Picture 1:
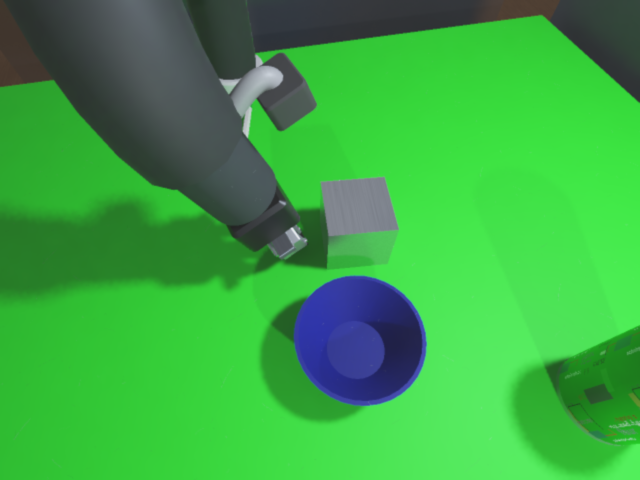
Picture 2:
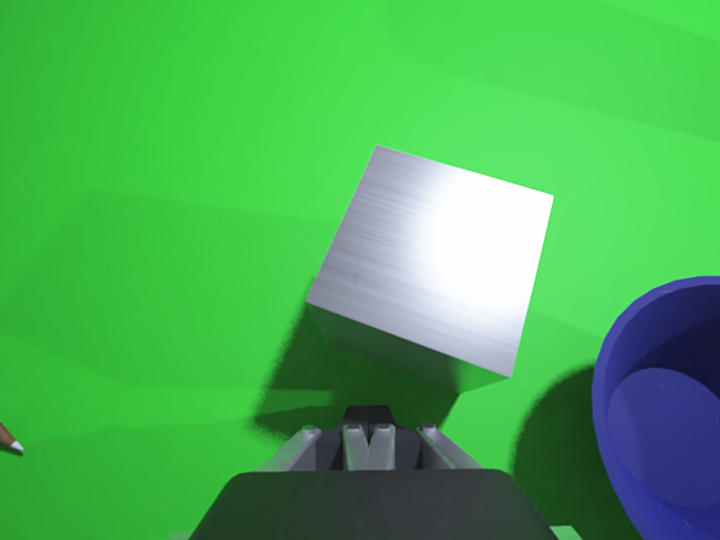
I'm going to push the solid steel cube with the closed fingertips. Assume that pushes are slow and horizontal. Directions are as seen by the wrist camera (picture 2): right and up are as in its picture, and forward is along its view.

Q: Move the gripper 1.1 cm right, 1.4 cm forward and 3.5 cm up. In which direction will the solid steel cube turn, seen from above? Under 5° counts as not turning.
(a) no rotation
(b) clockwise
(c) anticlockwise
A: a

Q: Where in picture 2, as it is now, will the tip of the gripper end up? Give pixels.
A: (392, 344)

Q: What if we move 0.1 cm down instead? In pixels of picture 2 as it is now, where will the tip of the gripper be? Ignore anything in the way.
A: (368, 434)

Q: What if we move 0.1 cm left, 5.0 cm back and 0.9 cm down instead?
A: (367, 539)
